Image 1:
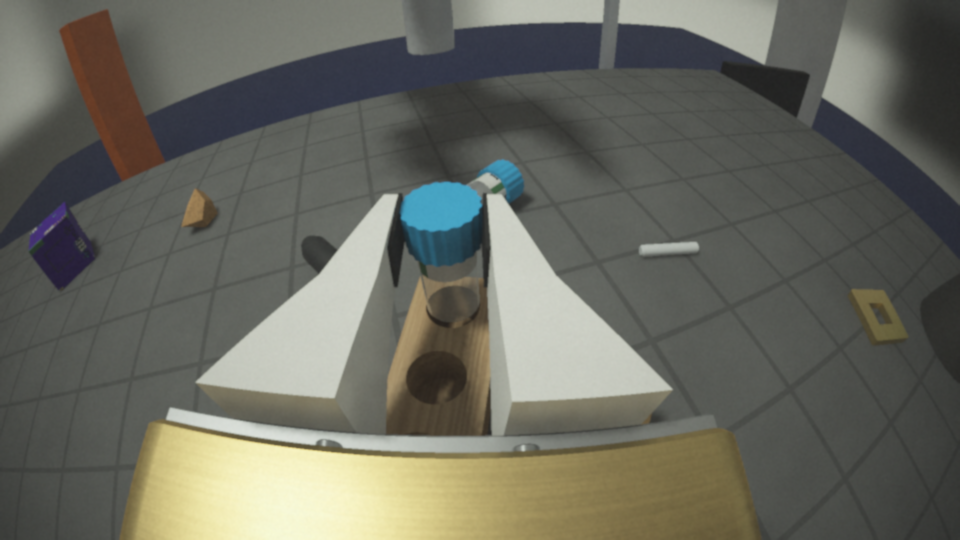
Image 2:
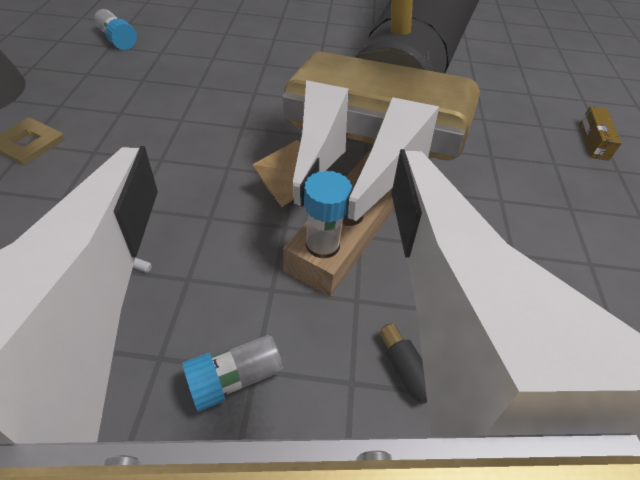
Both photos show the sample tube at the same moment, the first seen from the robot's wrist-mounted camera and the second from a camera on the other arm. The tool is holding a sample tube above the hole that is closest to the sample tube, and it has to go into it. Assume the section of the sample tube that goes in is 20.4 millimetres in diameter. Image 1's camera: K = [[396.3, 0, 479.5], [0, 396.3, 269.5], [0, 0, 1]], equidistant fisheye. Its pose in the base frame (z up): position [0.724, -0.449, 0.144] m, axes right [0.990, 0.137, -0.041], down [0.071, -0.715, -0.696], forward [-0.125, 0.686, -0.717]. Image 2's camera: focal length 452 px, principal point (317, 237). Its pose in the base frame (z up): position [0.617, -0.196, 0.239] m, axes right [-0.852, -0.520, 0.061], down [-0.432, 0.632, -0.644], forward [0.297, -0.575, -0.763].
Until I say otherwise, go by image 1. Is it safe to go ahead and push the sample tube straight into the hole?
Yes. It's lined up and straight, so guide it straight in.
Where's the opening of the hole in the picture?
(452, 305)
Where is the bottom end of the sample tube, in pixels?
(453, 302)
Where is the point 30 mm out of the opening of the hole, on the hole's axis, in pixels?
(444, 249)
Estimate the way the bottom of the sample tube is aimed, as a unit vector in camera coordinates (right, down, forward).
[0.04, 0.70, 0.71]
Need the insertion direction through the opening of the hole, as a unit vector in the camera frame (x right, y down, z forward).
[0.04, 0.70, 0.72]
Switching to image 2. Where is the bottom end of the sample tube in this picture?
(322, 242)
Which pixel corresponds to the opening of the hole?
(322, 244)
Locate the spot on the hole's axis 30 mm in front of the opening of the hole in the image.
(326, 211)
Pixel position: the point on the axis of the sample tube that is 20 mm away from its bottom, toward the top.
(325, 220)
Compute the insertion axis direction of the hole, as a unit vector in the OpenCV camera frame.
[-0.06, 0.64, 0.76]
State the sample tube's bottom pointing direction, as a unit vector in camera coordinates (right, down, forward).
[-0.06, 0.64, 0.76]
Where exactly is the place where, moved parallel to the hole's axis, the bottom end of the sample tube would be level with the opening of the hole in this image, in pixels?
(322, 244)
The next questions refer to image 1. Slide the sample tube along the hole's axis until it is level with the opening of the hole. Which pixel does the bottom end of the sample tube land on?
(453, 306)
